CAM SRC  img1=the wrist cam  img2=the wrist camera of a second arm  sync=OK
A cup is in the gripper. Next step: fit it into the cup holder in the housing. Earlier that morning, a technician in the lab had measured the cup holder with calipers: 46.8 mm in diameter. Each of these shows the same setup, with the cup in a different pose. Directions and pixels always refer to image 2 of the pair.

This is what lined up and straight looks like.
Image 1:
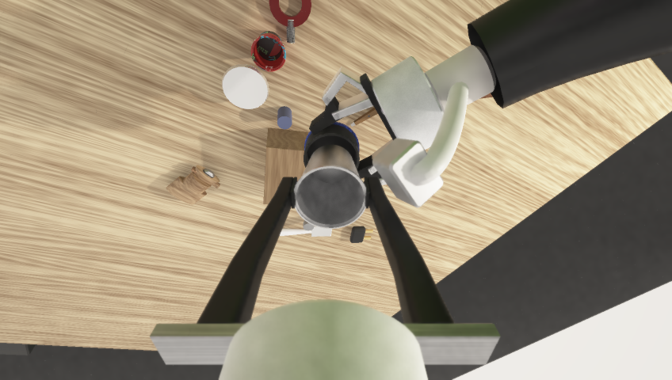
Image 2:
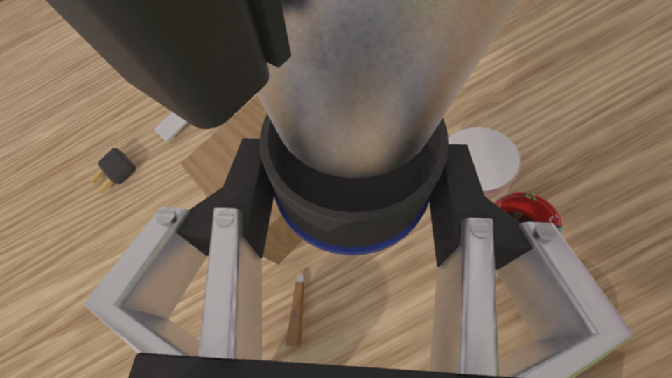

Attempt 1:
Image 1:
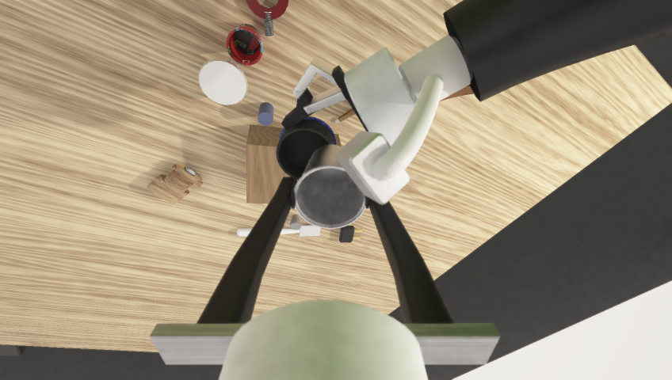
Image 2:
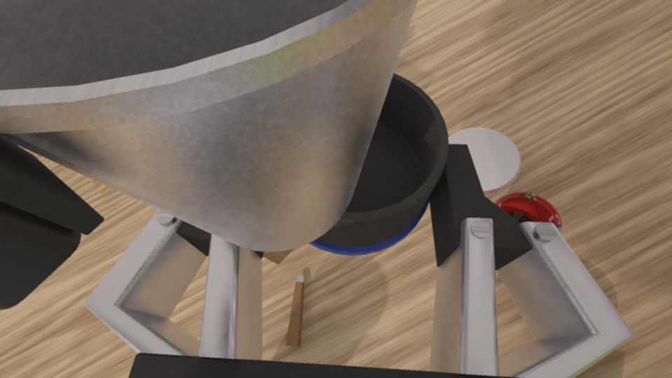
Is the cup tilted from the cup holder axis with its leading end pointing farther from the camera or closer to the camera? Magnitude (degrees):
0 degrees

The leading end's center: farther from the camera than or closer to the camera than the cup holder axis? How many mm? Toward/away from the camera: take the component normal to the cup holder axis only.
11.2 mm closer

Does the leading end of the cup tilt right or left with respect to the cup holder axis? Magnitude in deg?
0 degrees
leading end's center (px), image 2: (277, 174)

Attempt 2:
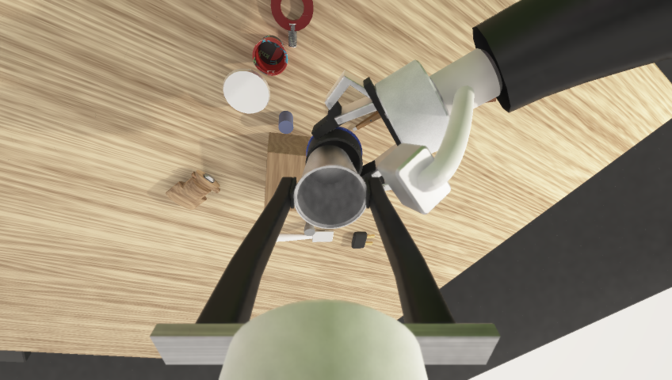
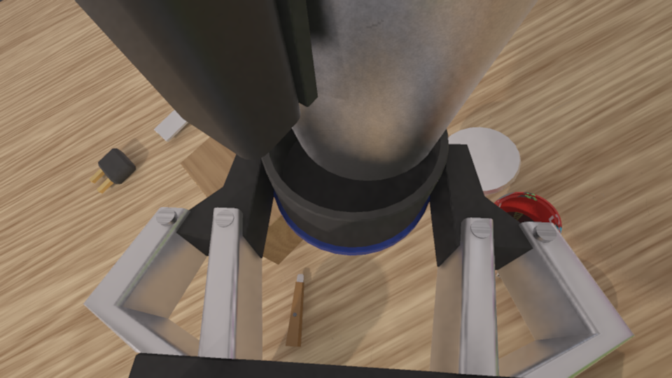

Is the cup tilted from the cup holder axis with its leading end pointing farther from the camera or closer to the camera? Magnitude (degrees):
3 degrees farther

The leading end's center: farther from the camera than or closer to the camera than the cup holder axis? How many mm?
3.5 mm farther

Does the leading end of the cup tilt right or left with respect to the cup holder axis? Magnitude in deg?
1 degree right
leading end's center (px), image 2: (366, 115)

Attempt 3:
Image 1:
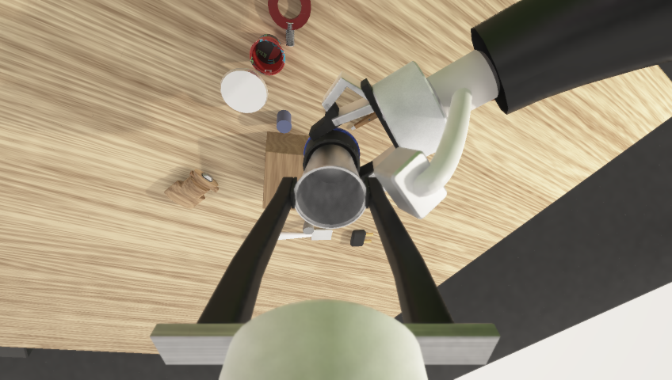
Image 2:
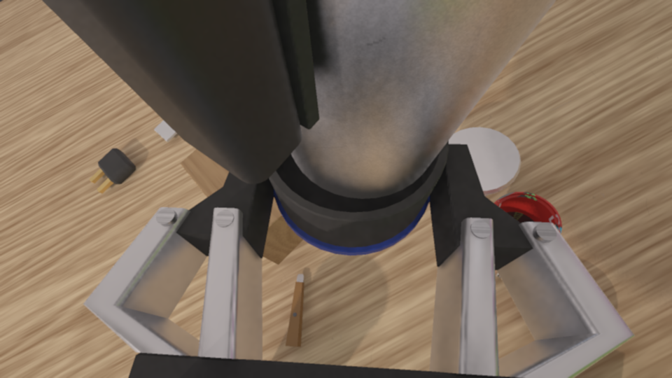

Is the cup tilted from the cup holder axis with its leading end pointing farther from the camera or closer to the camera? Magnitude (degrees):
0 degrees

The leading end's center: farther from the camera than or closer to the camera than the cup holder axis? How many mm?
1.3 mm closer

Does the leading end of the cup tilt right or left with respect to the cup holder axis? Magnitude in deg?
0 degrees
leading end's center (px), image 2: (361, 132)
